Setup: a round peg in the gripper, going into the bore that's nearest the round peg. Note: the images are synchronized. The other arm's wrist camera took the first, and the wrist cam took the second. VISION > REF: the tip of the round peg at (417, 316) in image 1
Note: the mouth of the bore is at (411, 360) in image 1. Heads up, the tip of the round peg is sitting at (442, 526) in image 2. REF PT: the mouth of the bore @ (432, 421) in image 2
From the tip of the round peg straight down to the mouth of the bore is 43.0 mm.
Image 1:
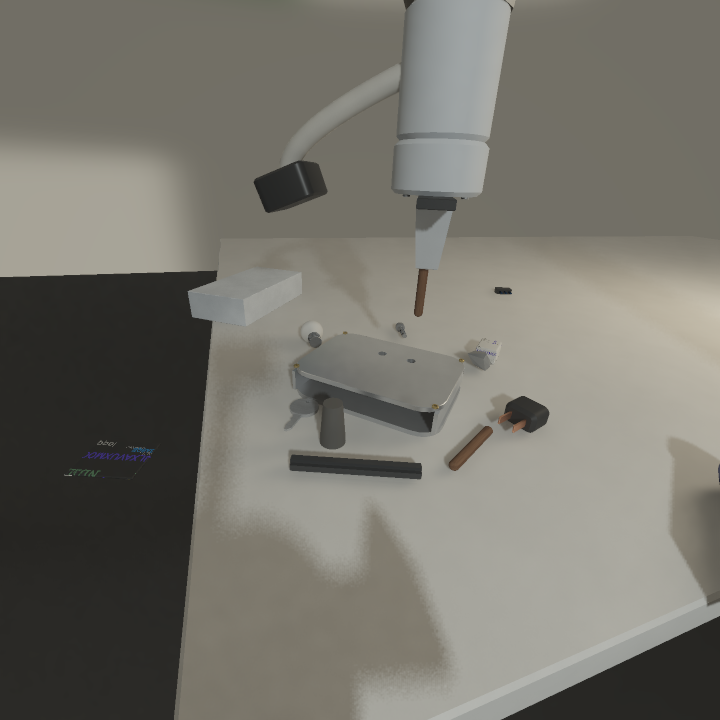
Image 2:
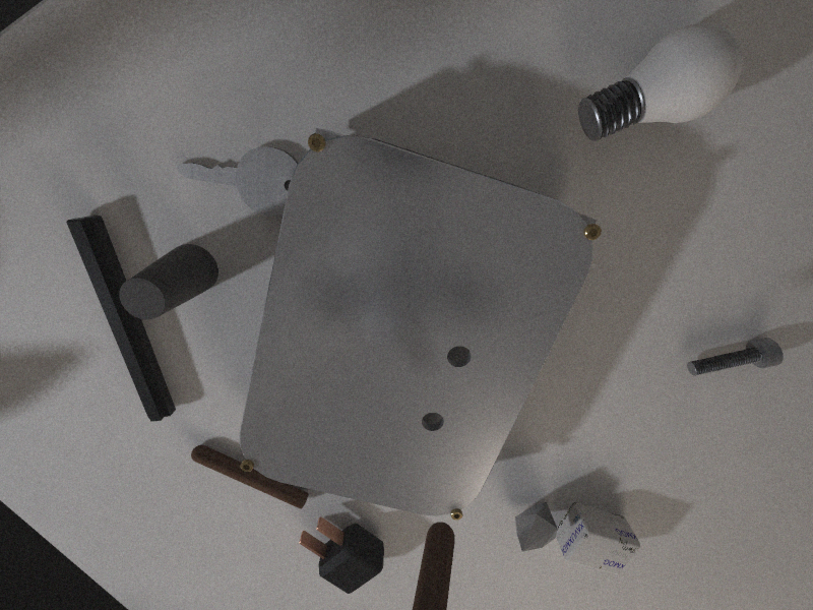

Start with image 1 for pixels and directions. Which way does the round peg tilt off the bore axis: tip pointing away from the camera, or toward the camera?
Away
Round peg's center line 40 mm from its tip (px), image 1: (423, 272)
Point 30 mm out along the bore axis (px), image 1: (414, 330)
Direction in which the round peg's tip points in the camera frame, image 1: [-0.01, 0.77, 0.64]
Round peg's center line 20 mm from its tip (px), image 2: (430, 601)
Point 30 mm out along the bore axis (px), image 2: (439, 485)
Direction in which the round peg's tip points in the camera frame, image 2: [0.22, -0.36, 0.91]
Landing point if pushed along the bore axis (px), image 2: (432, 424)
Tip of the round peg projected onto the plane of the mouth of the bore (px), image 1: (412, 361)
